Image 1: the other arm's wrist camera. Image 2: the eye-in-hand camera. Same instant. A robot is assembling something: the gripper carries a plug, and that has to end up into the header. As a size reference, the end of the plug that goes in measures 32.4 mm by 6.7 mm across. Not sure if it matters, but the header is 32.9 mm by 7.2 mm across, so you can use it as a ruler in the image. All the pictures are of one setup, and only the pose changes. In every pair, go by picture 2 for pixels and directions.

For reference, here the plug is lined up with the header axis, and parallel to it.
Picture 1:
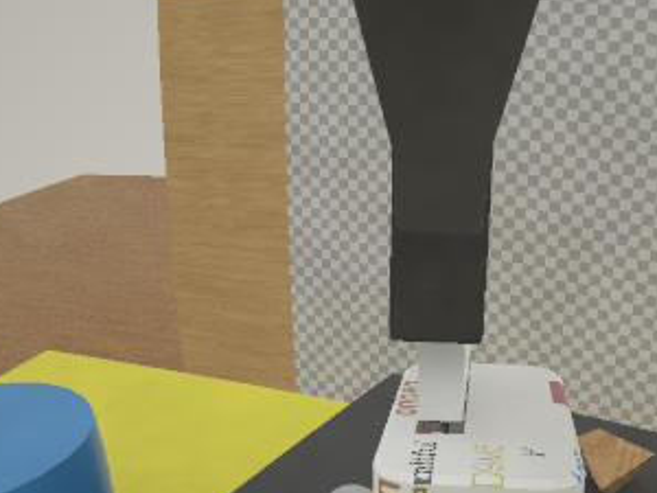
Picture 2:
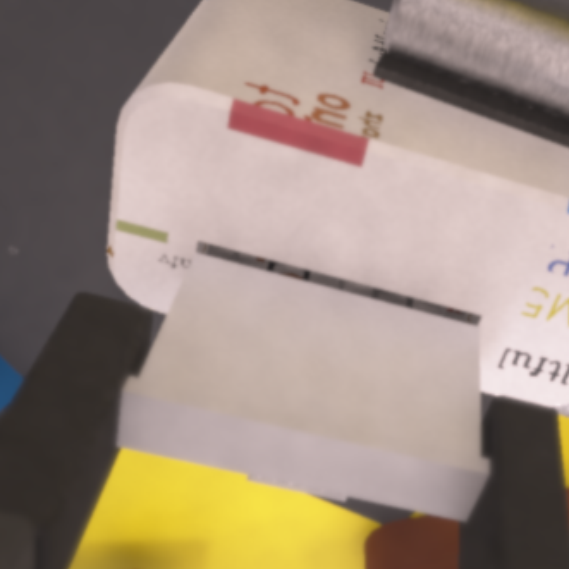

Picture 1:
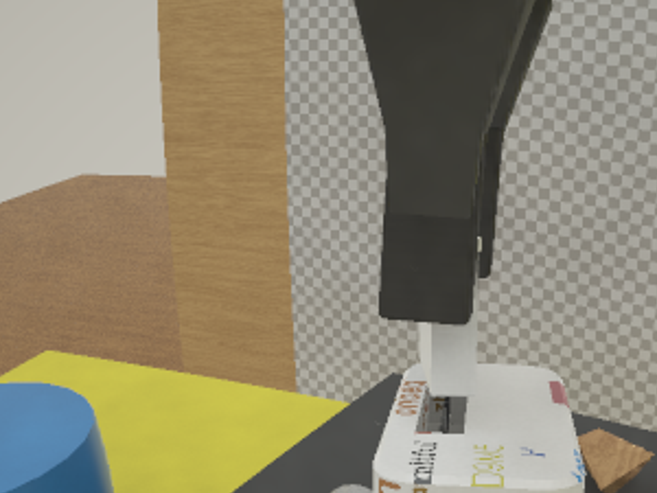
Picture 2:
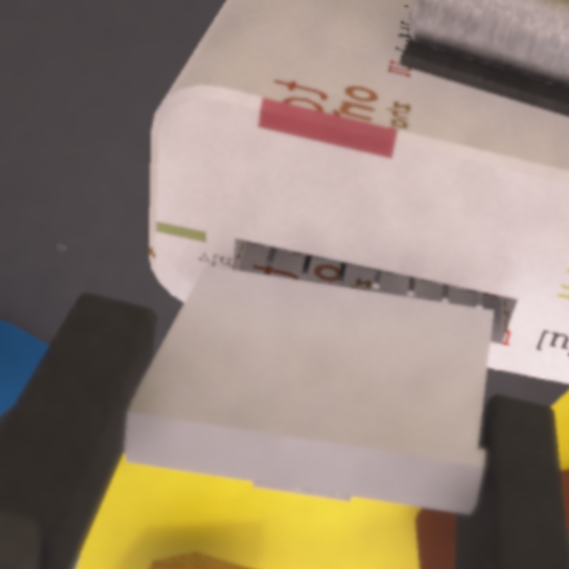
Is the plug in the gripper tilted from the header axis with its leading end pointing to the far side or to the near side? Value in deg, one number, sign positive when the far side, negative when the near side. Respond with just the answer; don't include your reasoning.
-1
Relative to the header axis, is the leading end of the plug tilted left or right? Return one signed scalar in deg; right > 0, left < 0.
4

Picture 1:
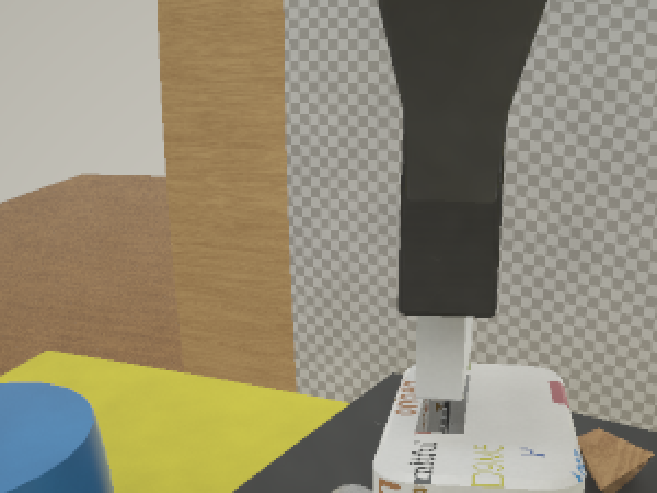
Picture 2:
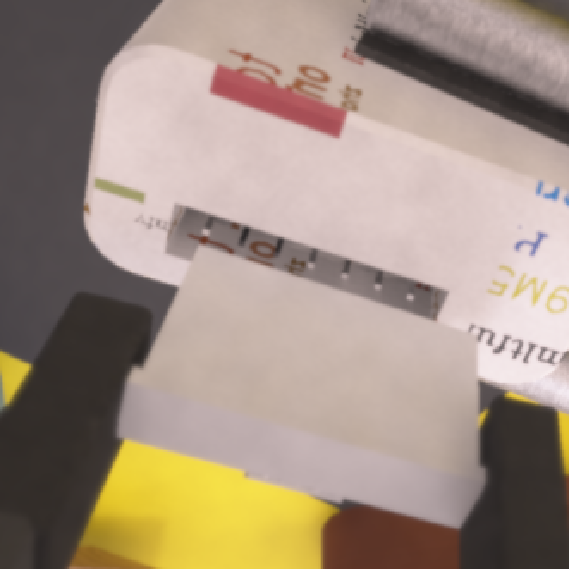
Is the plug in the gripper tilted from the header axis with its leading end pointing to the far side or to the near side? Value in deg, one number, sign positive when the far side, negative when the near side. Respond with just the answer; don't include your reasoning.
0
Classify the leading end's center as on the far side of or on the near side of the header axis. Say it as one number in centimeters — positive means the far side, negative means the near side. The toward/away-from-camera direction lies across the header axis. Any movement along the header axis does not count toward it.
0.02
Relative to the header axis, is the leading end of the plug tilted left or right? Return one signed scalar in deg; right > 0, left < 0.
0

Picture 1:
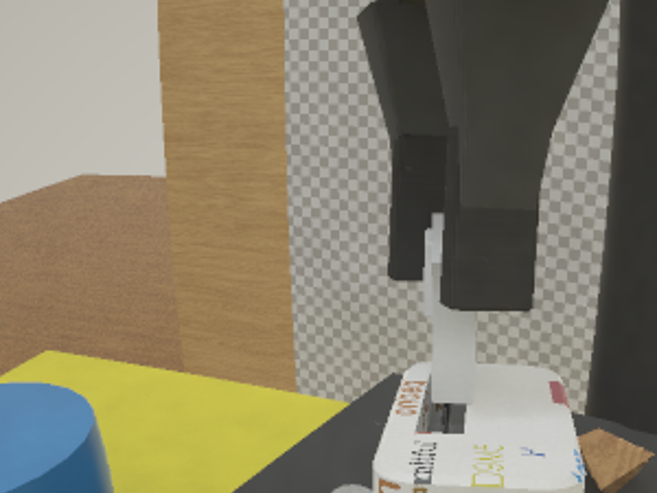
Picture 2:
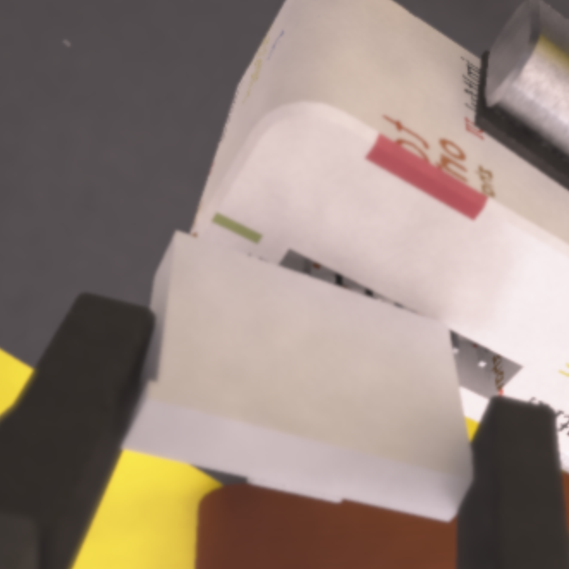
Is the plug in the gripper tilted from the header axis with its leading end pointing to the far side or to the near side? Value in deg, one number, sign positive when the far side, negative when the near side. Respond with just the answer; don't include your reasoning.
-4
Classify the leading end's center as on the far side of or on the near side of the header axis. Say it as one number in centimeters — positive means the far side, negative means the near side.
-0.58
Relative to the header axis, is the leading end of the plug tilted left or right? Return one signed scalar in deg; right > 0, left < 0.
-6

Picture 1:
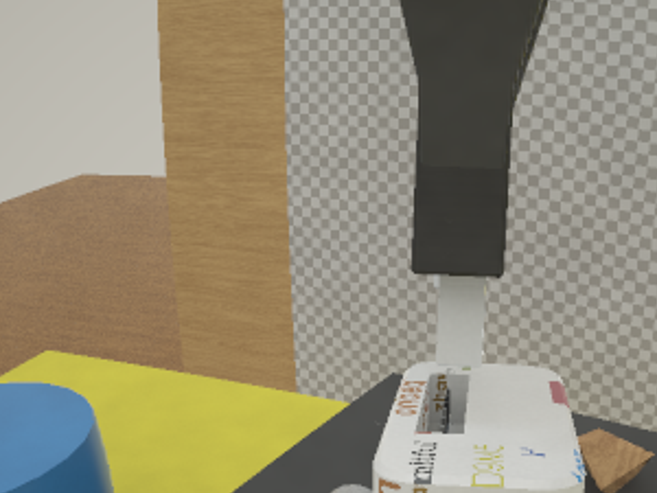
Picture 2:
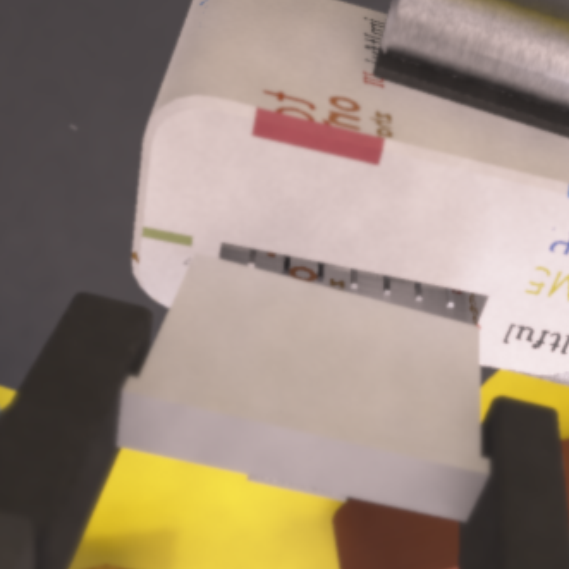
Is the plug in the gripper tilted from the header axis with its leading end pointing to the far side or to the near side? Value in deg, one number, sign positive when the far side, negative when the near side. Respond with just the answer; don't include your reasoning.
2
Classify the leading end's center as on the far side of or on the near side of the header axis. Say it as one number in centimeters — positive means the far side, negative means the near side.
-0.29
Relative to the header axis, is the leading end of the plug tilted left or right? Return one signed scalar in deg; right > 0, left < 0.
6
